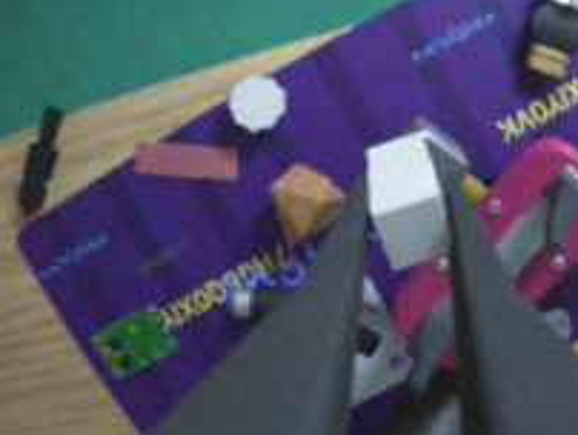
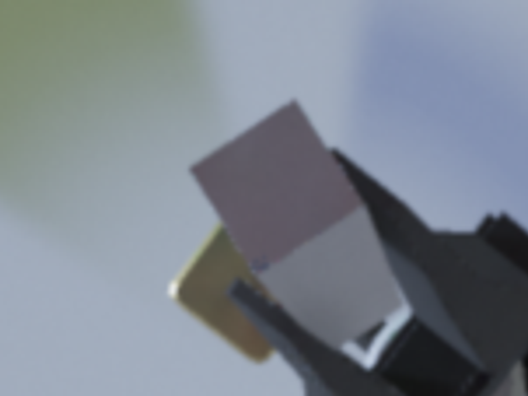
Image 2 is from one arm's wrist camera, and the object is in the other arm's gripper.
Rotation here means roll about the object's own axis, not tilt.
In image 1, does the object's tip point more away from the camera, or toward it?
Away
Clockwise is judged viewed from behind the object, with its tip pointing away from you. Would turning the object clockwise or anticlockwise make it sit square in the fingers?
Clockwise
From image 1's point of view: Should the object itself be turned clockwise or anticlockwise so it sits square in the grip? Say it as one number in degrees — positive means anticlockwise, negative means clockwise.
-19
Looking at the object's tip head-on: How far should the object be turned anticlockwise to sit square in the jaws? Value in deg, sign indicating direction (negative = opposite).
19
